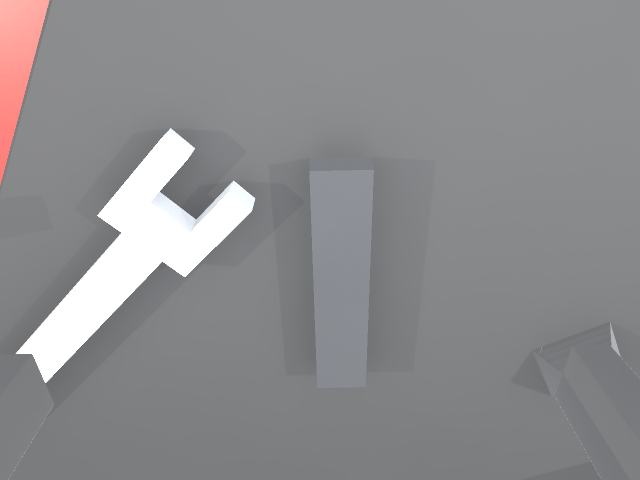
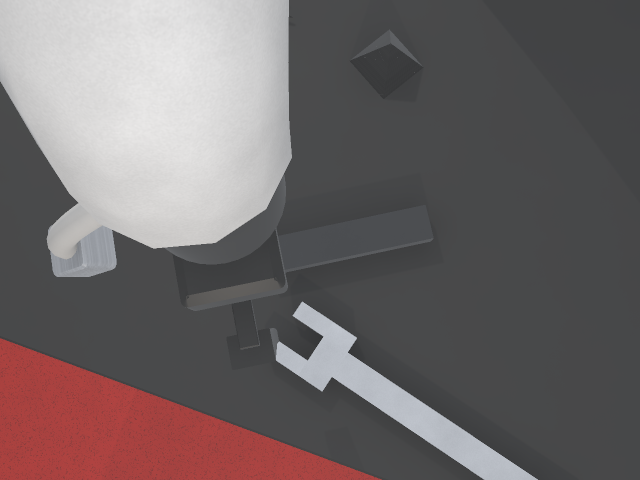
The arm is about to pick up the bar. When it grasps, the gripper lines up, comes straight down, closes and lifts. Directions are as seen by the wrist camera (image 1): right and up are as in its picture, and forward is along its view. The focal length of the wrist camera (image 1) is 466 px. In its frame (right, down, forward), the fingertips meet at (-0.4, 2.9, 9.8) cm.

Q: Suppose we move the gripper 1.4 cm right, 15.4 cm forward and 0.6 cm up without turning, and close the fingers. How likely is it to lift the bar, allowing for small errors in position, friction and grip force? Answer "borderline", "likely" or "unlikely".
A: likely
